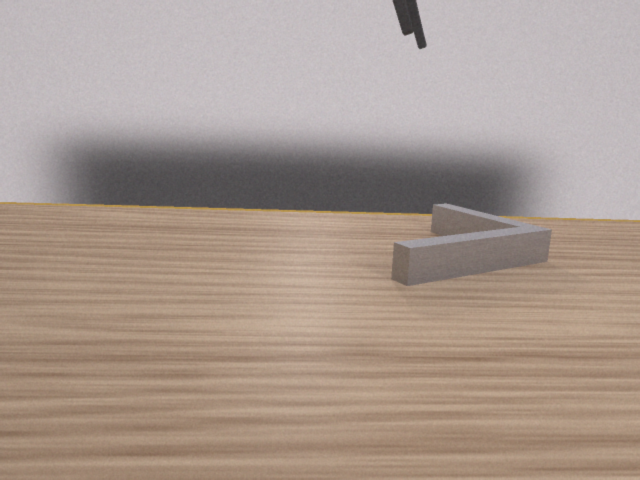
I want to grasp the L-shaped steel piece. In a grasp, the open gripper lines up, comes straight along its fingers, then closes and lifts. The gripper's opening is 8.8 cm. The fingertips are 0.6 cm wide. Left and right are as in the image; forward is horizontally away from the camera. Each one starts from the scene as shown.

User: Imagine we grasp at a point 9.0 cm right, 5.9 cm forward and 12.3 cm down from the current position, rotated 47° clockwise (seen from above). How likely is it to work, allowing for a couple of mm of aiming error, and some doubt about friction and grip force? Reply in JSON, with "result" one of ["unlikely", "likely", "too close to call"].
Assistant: {"result": "unlikely"}

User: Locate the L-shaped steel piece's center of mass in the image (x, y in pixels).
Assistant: (477, 241)

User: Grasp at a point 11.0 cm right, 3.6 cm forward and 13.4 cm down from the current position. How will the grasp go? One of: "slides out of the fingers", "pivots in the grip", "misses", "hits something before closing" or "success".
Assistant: slides out of the fingers

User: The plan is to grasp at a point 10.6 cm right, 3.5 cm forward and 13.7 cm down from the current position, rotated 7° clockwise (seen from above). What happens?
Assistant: It slips out as the fingers close.

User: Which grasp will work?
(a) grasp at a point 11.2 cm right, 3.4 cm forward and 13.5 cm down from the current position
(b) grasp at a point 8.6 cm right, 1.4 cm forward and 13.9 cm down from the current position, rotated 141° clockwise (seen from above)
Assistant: (b)

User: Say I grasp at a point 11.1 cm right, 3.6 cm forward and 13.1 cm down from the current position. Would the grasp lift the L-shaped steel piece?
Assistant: No

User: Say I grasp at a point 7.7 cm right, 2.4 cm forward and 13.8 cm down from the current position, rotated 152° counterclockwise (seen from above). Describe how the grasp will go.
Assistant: A finger hits the L-shaped steel piece on the way in.

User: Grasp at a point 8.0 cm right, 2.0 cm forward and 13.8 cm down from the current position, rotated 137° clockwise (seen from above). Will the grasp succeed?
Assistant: Yes.
